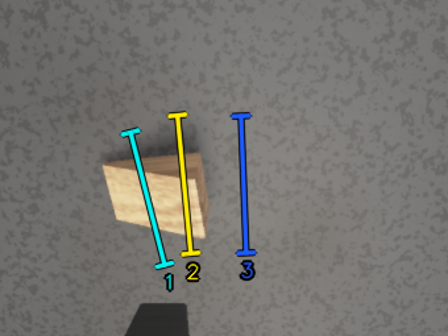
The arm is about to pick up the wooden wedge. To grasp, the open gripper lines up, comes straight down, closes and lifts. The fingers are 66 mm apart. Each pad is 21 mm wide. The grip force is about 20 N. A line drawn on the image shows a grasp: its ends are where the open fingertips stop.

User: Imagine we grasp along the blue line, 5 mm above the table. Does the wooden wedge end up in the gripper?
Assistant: No.
